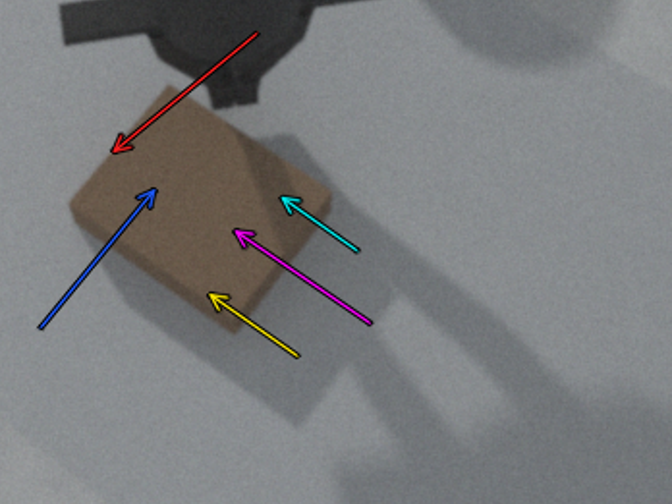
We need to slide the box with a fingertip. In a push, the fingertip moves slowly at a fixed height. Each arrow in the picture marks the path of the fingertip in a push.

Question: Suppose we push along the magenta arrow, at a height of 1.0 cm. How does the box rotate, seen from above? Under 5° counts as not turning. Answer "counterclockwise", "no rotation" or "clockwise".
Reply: no rotation
